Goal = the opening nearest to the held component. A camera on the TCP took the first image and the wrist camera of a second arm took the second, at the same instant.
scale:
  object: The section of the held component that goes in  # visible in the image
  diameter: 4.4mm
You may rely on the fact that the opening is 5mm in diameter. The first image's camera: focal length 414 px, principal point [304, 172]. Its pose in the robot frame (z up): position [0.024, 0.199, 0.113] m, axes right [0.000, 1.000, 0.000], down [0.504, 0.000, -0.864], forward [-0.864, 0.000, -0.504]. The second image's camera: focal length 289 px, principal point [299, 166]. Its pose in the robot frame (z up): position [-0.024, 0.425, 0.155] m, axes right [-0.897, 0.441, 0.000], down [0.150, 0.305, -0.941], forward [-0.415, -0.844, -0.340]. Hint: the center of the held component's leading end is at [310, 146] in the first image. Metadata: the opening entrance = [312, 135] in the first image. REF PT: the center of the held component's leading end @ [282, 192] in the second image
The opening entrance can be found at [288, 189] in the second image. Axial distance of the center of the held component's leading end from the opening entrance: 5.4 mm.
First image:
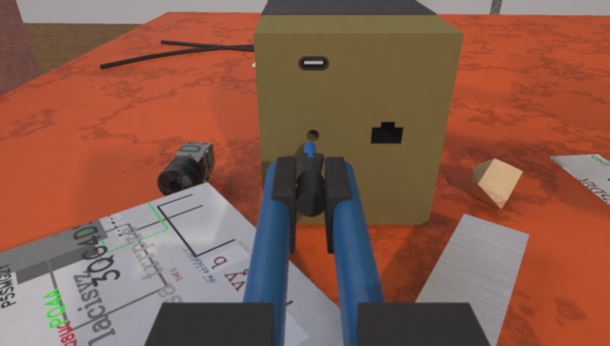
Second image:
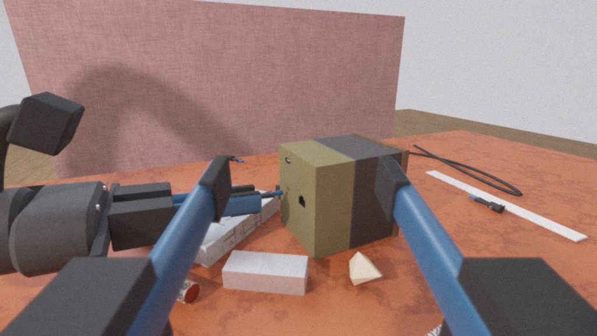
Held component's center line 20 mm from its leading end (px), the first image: [310, 173]
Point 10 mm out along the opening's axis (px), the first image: [313, 147]
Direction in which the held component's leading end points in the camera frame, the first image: [0.01, -0.50, 0.86]
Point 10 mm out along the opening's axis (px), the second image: [278, 191]
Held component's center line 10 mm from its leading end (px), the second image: [272, 194]
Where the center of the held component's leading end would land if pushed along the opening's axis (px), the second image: [287, 191]
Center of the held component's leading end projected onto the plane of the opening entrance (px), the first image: [310, 140]

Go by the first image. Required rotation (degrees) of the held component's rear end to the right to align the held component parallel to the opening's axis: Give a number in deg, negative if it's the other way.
0

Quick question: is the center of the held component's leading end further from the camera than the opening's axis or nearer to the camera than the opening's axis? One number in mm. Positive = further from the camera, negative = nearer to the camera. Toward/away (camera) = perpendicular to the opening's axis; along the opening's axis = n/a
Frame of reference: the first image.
2.1

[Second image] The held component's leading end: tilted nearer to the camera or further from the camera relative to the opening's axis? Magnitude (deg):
0°
